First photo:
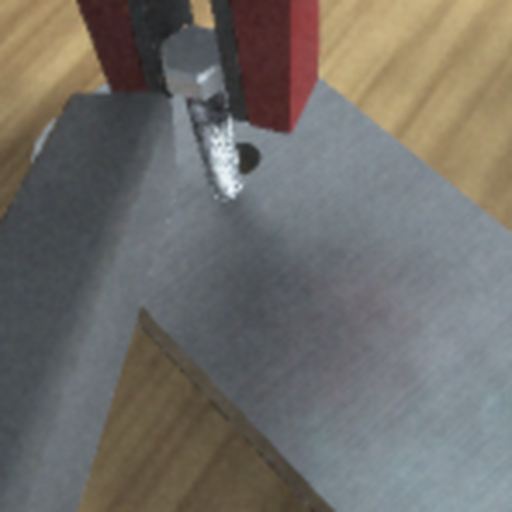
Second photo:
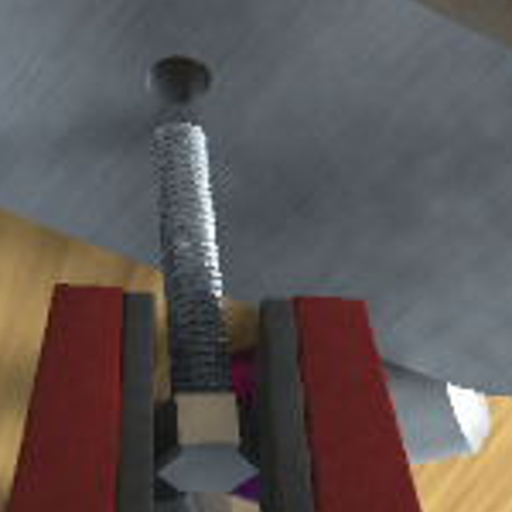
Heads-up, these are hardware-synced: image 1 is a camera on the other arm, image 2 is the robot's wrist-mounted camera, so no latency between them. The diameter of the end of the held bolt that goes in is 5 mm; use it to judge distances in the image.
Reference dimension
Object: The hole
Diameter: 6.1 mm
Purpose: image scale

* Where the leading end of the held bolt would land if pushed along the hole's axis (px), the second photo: (179, 125)

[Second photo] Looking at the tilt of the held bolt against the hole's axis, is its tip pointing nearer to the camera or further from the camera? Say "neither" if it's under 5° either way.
Nearer

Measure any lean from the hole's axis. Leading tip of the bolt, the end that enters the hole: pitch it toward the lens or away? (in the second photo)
Away
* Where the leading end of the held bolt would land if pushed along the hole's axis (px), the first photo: (227, 191)
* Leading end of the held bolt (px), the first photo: (225, 185)
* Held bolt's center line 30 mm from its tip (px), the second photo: (205, 450)
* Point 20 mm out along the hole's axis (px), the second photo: (185, 254)
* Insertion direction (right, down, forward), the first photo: [0.02, 0.63, 0.78]

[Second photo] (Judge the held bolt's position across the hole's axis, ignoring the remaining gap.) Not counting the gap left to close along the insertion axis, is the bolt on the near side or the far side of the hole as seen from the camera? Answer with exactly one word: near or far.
far
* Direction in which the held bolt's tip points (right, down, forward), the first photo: [0.01, 0.54, 0.84]
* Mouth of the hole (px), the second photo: (178, 80)
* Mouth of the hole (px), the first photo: (240, 158)
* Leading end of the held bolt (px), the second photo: (179, 137)
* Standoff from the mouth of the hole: 1.5 mm
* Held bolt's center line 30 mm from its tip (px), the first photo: (195, 58)
